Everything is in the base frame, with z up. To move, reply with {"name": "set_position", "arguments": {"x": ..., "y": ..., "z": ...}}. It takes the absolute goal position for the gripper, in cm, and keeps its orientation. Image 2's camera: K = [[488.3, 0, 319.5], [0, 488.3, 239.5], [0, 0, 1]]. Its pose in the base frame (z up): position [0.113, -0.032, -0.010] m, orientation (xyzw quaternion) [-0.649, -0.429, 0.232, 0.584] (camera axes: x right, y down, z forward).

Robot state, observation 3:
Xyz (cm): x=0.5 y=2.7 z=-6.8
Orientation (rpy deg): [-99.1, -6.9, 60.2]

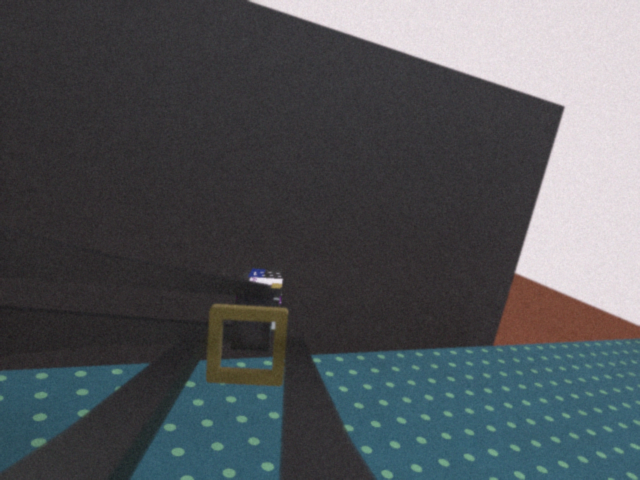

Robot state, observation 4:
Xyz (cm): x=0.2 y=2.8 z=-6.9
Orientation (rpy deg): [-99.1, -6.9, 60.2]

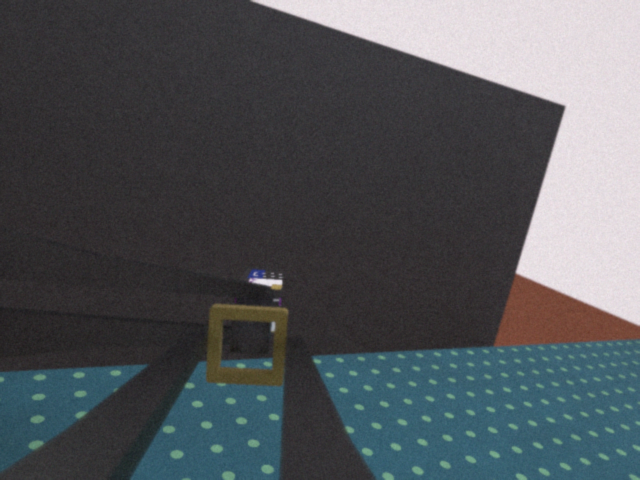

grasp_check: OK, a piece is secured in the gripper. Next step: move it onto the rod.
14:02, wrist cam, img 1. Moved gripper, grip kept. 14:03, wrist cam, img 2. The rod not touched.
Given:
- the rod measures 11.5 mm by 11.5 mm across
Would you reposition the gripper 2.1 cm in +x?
{"name": "set_position", "arguments": {"x": 2.3, "y": 2.8, "z": -6.9}}

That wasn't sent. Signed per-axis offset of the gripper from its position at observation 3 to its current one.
x=-0.3 y=0.1 z=-0.1

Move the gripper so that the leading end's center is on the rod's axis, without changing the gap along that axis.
{"name": "set_position", "arguments": {"x": 0.2, "y": 2.8, "z": -6.9}}
